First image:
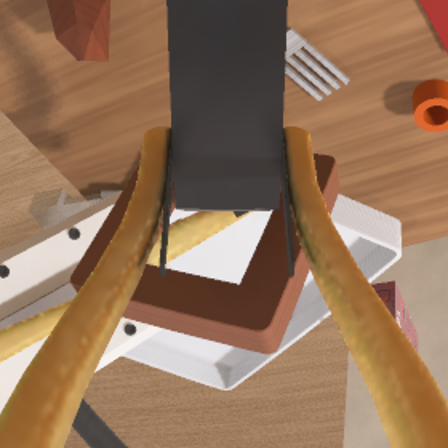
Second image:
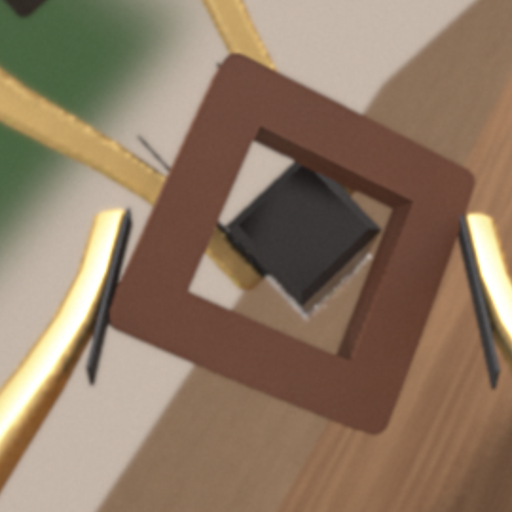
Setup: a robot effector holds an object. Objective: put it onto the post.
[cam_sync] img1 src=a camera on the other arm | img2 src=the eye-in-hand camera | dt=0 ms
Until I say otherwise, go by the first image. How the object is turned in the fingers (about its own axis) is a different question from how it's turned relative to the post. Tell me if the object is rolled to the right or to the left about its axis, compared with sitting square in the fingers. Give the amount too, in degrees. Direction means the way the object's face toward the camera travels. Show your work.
Across its leading end, its midline runs from (114, 202) to (306, 237)
Square in the fingers, that would run from (137, 176) to (284, 270)
So it's rolled about 22° to the right
Answer: right, 22°
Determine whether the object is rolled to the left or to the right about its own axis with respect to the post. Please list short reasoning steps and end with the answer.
Across its leading end, its midline runs from (114, 202) to (306, 237)
Matched to the post, that would run from (102, 235) to (311, 201)
So it's rolled about 24° to the left
Answer: left
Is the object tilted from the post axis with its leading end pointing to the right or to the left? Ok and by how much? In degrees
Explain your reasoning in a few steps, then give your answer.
Leading end at (204, 219)
10 mm back along its center line: (214, 244)
If it were straight, that would be at (205, 251)
The difference has a component of 9.1 px to the right
At about 4.01 px/mm, that's 9.1 / 4.01 = 2.3 mm
Its tail end leans asin(2.3 / 10) = 13° that way, so its leading end points to the left
Answer: left, 13°
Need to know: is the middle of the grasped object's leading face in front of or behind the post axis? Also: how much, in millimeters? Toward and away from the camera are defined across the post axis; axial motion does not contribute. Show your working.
Leading end at (204, 219), post at (227, 187)
Gap along the axis ≈ 11.2 mm
Pushed straight on, it lands at (203, 181)
Its miss has a component of 6.6 px away from the viewer
Scale that way ≈ 2.43 px/mm
Offset = 6.6 / 2.43 = 2.7 mm
Answer: behind, 2.7 mm
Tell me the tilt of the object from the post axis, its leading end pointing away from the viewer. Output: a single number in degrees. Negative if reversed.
-13
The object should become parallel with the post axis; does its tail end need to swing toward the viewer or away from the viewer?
toward
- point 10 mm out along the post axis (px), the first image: (227, 222)
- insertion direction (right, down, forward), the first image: [0.00, -0.88, -0.47]
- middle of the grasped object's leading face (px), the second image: (290, 249)
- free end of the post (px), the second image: (303, 226)
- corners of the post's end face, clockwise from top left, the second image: (237, 225), (305, 162), (369, 228), (301, 292)
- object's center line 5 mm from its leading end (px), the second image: (297, 247)
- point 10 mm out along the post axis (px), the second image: (302, 219)
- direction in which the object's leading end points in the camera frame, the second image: [-0.30, 0.14, 0.94]
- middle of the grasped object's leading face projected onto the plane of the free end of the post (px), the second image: (292, 255)
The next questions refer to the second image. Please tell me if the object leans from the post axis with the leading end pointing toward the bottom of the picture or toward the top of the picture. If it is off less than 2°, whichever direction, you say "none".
none
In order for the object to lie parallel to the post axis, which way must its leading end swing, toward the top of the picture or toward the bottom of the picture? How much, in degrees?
0°
